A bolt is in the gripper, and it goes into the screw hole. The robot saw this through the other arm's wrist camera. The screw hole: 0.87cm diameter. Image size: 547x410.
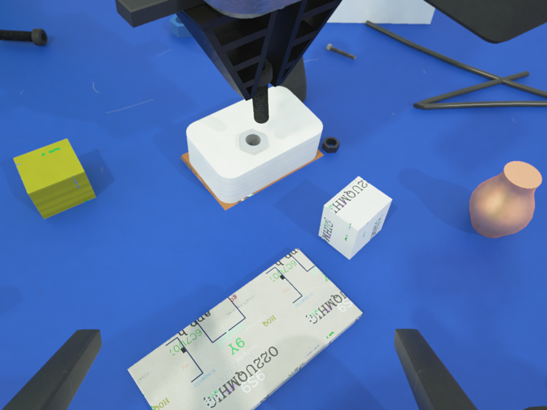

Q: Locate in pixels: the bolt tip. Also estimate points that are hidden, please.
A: x=261, y=118

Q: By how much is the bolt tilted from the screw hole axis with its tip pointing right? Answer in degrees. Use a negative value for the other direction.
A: +6

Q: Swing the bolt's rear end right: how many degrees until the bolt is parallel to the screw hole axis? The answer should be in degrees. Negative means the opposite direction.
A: +6

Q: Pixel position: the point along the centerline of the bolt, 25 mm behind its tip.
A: x=259, y=83

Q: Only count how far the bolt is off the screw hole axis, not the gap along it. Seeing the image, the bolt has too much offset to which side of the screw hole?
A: The right

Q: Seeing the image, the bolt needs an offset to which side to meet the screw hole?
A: The left

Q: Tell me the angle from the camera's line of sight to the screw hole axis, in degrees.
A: 41 degrees

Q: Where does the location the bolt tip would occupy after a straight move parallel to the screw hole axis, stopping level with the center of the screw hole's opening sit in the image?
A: x=258, y=148

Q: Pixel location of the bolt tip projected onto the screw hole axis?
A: x=255, y=109

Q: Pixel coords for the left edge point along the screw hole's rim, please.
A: x=245, y=139

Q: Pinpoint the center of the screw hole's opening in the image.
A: x=253, y=139

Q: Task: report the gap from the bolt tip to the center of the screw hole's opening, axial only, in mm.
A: 24 mm

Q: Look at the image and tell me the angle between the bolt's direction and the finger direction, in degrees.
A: 11 degrees

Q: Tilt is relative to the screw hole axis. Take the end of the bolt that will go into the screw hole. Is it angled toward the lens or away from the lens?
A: Away from the lens

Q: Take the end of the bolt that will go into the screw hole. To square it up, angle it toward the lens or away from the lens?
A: Toward the lens

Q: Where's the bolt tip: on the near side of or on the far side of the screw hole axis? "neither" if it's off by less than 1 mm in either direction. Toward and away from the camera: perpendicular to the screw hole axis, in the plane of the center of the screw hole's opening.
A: Near side

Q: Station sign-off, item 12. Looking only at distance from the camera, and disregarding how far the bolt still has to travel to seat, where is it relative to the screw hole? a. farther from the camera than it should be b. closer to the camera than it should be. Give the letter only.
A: b

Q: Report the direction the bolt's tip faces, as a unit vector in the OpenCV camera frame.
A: [0.01, 0.47, 0.88]

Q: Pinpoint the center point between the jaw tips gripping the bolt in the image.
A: x=257, y=85
